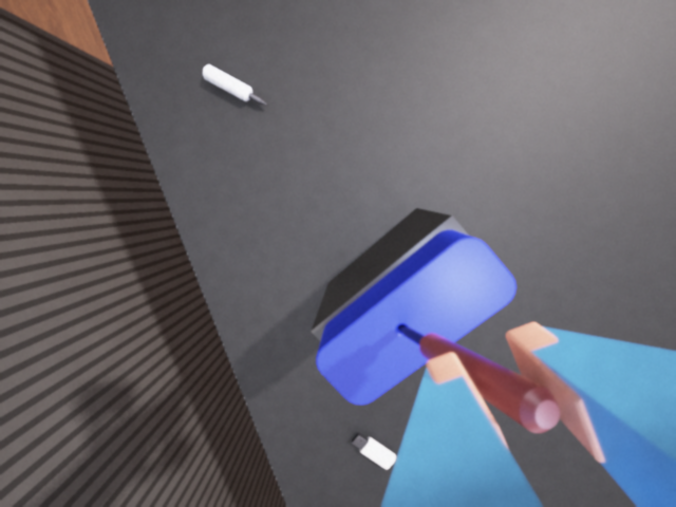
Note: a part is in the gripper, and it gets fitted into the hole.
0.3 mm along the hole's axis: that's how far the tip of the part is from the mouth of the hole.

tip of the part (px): [401, 328]
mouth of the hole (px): [402, 329]
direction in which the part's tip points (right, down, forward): [-0.17, 0.02, 0.99]
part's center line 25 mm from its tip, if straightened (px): [410, 356]
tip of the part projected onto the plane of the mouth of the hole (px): [401, 328]

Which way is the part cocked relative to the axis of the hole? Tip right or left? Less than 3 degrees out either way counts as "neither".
left

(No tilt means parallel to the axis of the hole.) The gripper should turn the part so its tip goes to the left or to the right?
So the tip goes to the right.

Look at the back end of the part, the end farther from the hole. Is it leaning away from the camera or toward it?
Toward it

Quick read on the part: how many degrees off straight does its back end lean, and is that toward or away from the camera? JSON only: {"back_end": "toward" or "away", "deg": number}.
{"back_end": "toward", "deg": 7.0}

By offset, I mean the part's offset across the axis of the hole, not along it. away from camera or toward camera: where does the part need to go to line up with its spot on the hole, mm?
away from camera, 1 mm
